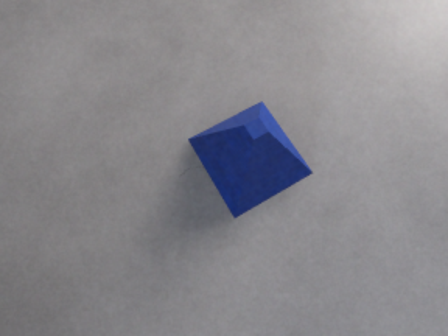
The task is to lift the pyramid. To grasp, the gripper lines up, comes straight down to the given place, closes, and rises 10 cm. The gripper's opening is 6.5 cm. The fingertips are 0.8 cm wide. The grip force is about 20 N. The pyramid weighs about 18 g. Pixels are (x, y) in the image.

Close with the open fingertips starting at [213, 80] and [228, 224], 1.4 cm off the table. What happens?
It slips out as the fingers close.
